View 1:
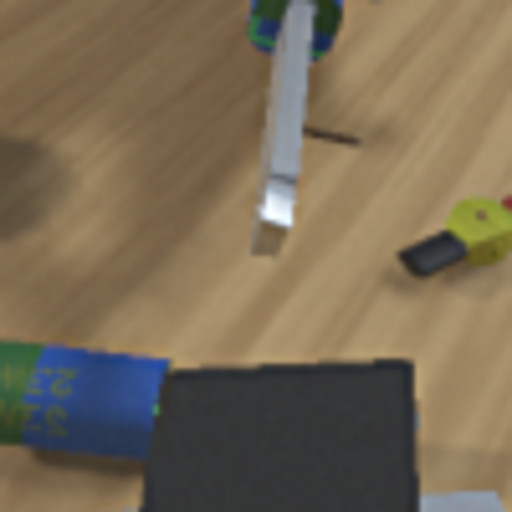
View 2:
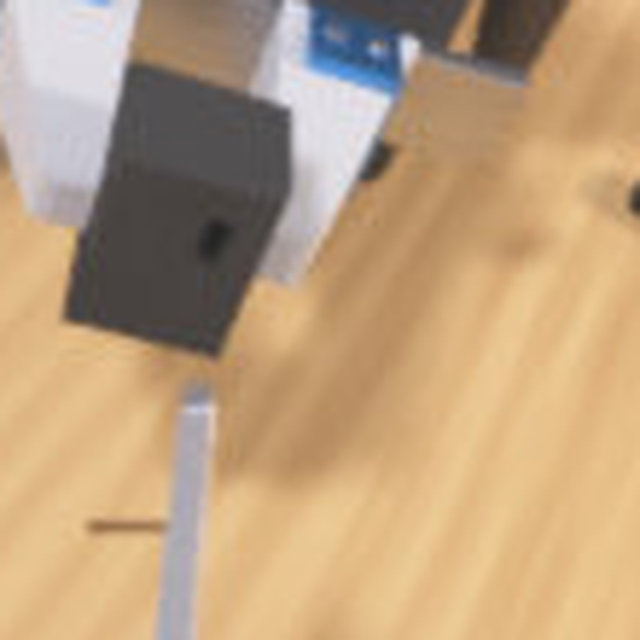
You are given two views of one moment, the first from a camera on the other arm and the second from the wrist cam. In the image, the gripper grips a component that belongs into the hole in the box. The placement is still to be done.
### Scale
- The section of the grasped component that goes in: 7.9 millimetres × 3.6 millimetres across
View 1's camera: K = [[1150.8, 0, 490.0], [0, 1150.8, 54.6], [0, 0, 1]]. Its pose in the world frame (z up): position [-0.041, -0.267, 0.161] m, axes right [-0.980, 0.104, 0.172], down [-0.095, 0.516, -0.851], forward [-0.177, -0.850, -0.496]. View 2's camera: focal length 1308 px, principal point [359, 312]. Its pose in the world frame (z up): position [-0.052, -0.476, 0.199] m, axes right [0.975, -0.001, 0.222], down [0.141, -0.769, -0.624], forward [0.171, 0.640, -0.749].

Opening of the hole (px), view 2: [213, 242]
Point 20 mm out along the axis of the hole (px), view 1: [268, 273]
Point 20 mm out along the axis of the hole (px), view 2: [205, 342]

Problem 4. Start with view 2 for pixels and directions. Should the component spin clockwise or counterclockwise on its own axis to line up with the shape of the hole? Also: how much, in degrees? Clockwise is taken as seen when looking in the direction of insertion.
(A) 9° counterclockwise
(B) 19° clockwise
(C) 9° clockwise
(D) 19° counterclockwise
B

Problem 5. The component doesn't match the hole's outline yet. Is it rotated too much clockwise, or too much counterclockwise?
It's rotated too much counterclockwise.
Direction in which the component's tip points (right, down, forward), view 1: [0.05, 0.67, -0.74]
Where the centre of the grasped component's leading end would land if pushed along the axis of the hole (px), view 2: [211, 259]
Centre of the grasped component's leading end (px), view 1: [270, 240]

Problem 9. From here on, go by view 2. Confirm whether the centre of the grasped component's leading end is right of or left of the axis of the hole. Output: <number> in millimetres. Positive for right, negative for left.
-0.1

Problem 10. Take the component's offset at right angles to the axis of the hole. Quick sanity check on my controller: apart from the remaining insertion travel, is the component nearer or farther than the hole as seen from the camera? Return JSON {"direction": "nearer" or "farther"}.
{"direction": "farther"}

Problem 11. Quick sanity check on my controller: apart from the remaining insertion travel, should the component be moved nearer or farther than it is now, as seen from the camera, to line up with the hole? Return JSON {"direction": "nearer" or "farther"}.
{"direction": "nearer"}
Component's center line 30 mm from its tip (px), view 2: [180, 597]
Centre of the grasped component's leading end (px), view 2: [199, 404]
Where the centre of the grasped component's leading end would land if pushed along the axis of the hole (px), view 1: [252, 437]

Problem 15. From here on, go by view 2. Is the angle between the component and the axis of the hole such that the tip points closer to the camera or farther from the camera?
Farther

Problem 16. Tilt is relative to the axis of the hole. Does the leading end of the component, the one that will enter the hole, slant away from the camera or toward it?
away
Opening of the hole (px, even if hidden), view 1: [255, 420]

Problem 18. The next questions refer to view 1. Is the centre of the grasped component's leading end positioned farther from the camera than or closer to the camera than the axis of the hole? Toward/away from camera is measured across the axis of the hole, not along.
Farther

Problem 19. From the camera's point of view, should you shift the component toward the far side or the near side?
The near side

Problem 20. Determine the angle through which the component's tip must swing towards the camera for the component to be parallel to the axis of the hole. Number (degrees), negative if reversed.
3

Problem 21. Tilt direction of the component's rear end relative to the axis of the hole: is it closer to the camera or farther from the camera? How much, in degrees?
Closer, 3°
